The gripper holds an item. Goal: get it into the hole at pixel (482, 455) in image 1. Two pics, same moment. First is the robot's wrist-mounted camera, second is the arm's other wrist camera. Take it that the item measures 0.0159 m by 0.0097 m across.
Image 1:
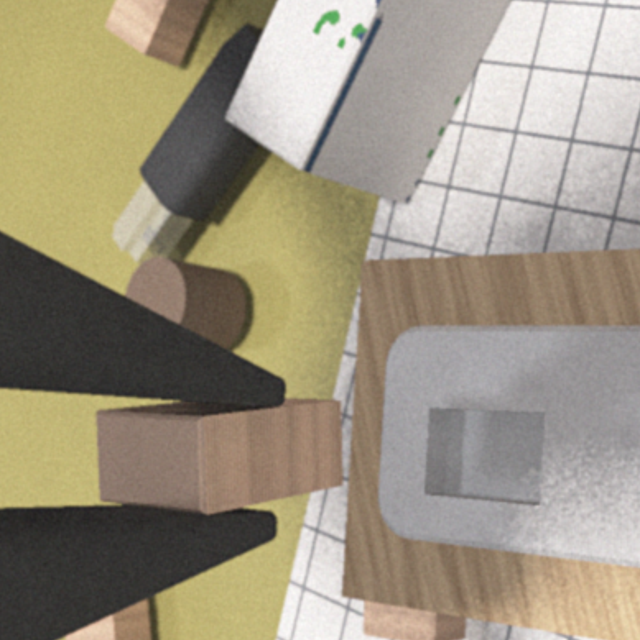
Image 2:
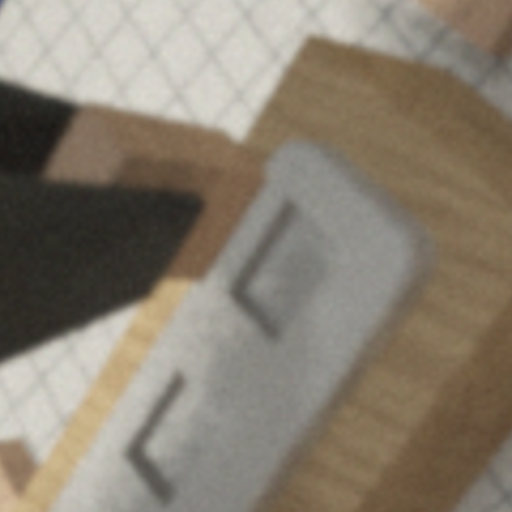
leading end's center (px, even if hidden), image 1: [292, 438]
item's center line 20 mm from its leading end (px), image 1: [160, 459]
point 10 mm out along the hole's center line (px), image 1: [437, 453]
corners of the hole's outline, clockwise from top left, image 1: [429, 407], [545, 413], [539, 505], [424, 494]
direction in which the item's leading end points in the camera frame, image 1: [0.55, -0.07, 0.83]
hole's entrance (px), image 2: [280, 271]
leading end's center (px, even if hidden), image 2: [218, 206]
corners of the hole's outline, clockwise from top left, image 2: [286, 196], [339, 247], [274, 345], [225, 293]
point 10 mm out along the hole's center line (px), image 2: [235, 273]
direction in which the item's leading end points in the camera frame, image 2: [0.62, 0.14, 0.77]
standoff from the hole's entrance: 0.0232 m
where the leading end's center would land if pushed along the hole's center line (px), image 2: [326, 210]
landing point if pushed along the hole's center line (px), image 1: [410, 443]
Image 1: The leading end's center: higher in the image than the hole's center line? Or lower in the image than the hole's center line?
higher
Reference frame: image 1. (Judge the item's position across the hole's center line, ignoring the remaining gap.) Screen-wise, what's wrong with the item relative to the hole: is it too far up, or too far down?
It's too far up on the screen.
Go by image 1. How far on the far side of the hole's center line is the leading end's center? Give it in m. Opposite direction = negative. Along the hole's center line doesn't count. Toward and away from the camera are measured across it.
0.0115
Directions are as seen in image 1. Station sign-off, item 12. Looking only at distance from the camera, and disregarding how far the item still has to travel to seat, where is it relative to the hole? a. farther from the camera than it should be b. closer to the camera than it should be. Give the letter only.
a
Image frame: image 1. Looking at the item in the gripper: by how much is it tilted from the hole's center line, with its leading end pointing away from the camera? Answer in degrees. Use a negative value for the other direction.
0
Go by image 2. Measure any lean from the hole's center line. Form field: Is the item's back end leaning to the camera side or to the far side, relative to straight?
The back end leans 6° to the far side.
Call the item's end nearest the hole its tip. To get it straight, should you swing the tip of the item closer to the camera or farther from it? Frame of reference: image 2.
farther
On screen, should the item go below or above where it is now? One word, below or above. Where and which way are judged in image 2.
below
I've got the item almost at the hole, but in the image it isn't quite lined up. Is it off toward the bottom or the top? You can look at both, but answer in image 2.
top
